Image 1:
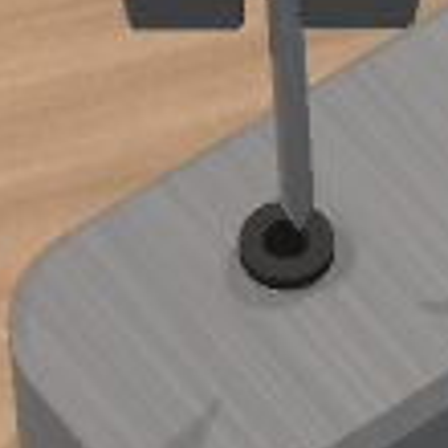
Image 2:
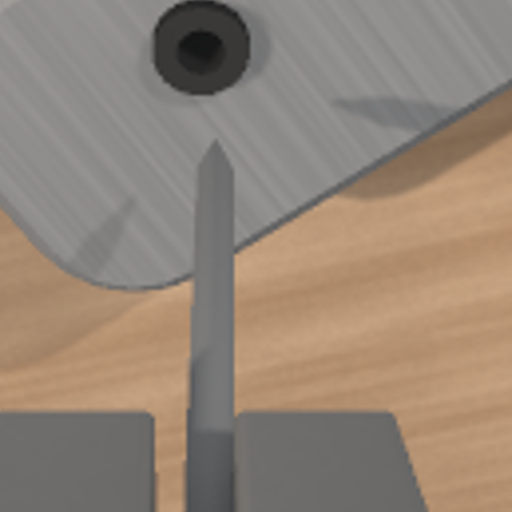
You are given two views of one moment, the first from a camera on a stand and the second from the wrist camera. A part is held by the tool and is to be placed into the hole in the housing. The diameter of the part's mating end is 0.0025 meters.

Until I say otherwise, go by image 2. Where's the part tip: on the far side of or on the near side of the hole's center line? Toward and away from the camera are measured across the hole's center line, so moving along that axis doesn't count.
far side

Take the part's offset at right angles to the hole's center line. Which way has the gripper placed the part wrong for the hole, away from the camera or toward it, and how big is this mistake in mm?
Away from the camera, 4 mm.

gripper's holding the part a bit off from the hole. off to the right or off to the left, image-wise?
to the right

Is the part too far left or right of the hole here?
right

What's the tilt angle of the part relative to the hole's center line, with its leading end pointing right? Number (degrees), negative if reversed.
+1.3

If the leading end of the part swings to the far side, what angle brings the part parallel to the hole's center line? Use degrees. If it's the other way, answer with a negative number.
+1.2

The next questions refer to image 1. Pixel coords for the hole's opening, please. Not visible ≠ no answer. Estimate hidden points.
[286, 239]

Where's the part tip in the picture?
[299, 228]

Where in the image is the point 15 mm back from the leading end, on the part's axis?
[291, 115]

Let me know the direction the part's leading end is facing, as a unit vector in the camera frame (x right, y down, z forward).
[0.00, 0.52, 0.85]

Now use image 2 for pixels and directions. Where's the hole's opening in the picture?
[201, 52]

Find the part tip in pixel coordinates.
[215, 141]

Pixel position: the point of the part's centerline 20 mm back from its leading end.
[212, 330]

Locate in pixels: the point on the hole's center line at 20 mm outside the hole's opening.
[202, 206]

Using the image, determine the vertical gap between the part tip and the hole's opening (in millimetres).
7

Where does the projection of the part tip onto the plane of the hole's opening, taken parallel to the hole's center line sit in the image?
[214, 94]

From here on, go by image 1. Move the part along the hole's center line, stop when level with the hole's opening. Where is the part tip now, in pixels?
[300, 277]

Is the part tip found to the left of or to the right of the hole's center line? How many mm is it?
1 mm right

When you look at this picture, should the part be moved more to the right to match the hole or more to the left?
left
